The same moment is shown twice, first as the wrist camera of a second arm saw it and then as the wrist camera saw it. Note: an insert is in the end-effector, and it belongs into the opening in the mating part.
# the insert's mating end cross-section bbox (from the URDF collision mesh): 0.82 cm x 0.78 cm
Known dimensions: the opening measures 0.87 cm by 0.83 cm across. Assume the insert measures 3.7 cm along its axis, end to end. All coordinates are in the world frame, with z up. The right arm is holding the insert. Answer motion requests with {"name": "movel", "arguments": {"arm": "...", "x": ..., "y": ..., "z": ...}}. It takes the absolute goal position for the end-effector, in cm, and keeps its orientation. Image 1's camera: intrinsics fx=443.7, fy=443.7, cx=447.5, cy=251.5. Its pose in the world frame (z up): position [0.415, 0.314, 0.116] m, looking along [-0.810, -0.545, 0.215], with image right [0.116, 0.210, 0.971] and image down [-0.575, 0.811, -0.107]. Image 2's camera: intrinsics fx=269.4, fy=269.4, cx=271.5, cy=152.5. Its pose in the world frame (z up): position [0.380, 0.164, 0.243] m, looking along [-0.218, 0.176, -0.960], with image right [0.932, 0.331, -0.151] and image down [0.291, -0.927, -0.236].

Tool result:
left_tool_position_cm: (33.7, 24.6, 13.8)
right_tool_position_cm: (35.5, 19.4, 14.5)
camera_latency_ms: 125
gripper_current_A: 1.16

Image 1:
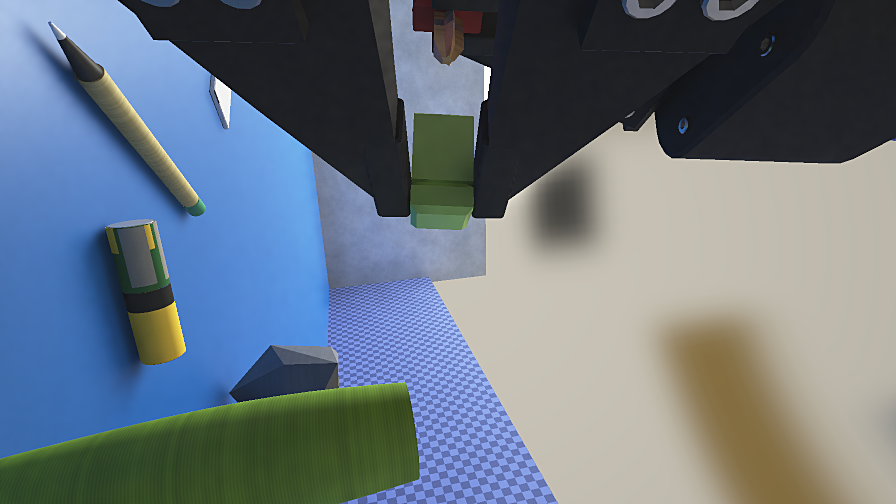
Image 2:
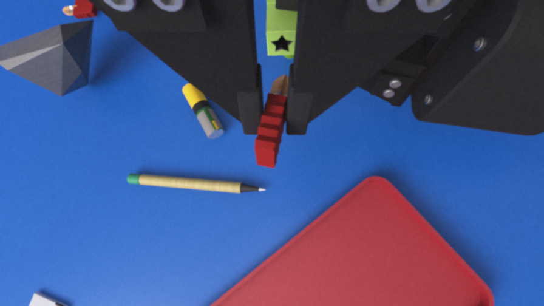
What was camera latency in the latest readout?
125 ms

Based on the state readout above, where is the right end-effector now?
(35.5, 19.4, 14.5)

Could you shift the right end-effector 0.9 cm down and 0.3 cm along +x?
{"name": "movel", "arguments": {"arm": "right", "x": 35.8, "y": 19.4, "z": 13.6}}
